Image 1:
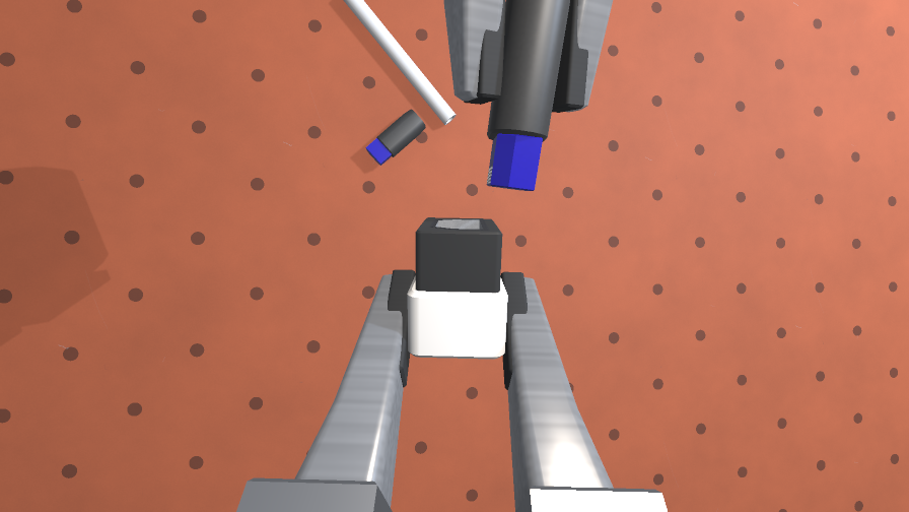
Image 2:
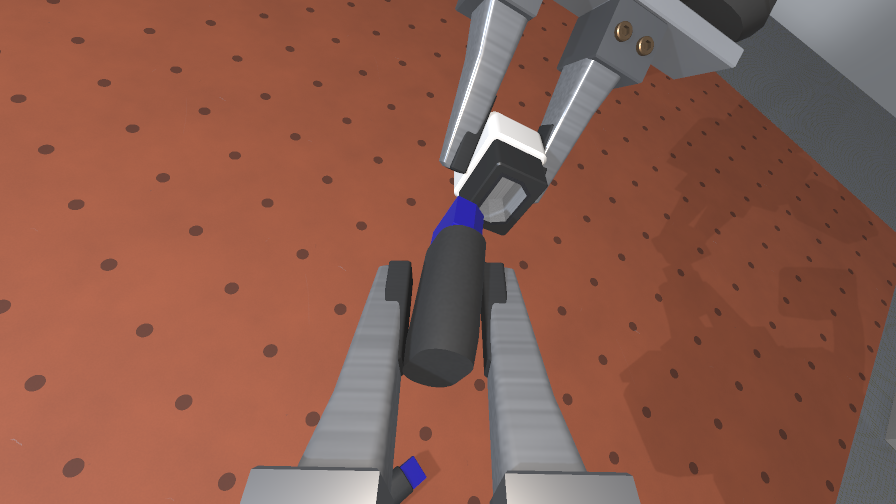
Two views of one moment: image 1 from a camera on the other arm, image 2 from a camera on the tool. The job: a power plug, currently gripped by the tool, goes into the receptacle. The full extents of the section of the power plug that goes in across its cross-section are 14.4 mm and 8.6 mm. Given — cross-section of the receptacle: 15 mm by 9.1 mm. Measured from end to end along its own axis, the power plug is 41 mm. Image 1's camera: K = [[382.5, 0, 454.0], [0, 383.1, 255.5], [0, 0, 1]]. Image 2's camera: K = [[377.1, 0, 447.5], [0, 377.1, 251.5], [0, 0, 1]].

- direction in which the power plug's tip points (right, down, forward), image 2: [0.12, -0.72, 0.68]
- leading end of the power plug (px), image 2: [459, 220]
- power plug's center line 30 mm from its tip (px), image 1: [530, 37]

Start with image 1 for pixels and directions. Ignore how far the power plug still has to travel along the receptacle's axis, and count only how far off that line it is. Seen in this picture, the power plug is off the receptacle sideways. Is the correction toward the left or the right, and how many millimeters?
Toward the left, 9.9 mm

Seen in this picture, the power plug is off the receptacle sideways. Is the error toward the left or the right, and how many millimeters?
Toward the right, 9.9 mm
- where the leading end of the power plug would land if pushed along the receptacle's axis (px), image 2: [459, 202]

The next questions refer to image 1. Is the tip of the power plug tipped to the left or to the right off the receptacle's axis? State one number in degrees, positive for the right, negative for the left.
-6.1
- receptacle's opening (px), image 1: [459, 223]

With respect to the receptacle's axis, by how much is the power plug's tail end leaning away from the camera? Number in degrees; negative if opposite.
2.3

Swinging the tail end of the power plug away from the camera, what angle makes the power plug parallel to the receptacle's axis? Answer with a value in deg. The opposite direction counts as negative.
-2.3
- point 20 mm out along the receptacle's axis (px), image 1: [461, 121]
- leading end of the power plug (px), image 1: [507, 188]
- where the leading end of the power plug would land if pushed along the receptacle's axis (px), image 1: [506, 221]
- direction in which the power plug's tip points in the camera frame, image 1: [-0.13, 0.98, 0.18]

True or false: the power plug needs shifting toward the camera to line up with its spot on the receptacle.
True
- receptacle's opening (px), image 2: [501, 203]

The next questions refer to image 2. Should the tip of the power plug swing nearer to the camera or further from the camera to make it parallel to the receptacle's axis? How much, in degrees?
nearer, 1.8 degrees
